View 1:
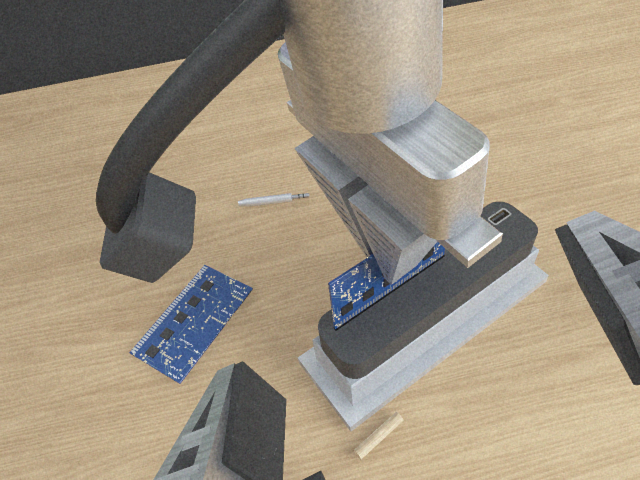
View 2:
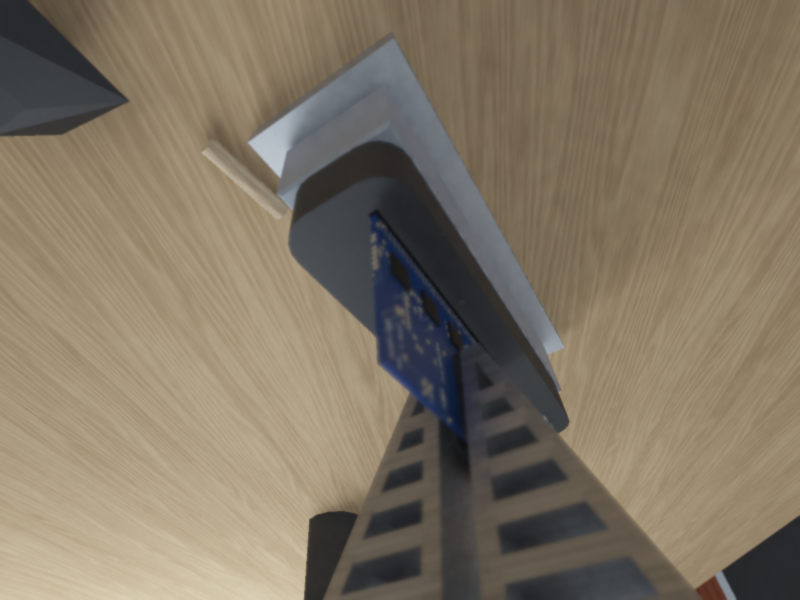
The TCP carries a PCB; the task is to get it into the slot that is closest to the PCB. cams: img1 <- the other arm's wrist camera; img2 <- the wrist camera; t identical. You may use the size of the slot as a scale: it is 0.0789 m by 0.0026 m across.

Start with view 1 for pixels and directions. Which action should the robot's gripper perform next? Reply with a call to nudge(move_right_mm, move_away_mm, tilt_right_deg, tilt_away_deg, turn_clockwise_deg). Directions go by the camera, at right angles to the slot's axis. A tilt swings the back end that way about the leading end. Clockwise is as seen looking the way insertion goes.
nudge(0.2, 0.2, 0, 0, 0)
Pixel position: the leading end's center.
[391, 289]
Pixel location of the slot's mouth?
[391, 290]
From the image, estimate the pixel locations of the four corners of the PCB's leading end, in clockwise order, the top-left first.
[336, 325], [439, 254], [441, 256], [338, 327]
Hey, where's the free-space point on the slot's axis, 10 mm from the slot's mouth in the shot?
[391, 280]
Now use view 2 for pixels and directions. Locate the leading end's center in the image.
[448, 310]
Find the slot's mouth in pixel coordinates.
[448, 307]
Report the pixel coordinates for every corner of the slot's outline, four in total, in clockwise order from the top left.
[369, 216], [378, 211], [502, 369], [495, 372]
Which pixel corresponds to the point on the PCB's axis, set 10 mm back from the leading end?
[454, 336]
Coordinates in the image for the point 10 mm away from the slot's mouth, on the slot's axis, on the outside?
[453, 333]
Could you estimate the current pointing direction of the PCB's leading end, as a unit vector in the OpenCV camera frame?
[-0.08, -0.70, 0.71]
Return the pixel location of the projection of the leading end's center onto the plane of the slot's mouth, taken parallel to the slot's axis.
[447, 307]
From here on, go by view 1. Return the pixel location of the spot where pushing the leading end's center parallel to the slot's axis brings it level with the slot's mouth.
[391, 290]
